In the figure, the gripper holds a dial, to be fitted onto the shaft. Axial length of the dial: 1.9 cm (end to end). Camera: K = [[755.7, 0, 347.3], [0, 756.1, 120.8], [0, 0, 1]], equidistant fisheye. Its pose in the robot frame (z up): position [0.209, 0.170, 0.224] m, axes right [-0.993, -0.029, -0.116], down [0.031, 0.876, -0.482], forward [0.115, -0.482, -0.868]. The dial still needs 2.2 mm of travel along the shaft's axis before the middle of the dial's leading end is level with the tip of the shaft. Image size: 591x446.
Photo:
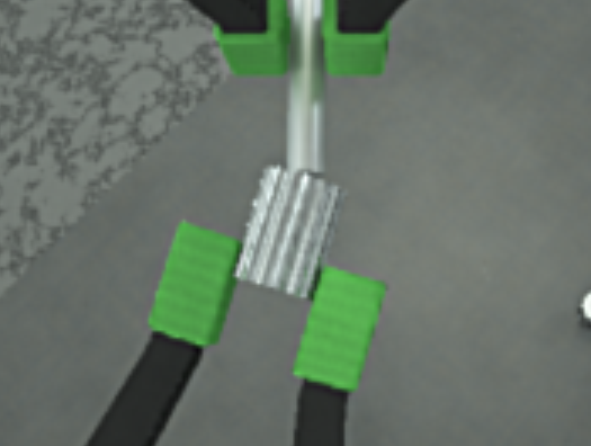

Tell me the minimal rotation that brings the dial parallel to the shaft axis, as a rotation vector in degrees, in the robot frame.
[-2, 4, 16]

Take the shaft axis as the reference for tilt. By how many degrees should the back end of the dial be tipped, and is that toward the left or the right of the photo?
16°, toward the right.

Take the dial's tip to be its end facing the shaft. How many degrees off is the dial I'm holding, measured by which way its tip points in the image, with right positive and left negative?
16°

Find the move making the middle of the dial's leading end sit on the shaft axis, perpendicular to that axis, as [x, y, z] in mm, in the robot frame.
[1.0, -1.3, -5.1]

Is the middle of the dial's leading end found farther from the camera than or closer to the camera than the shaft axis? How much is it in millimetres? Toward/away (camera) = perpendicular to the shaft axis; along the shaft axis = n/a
Hard to tell from this view: probably between 9.0 mm closer and 4.0 mm farther. A closer look or another angle would help.
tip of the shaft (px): [306, 175]
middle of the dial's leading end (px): [306, 181]
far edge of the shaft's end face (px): [306, 178]
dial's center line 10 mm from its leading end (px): [289, 237]
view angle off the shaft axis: 79 degrees
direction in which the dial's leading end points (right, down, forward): [0.28, -0.93, 0.25]
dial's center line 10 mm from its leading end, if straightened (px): [306, 239]
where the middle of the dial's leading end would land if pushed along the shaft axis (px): [306, 169]
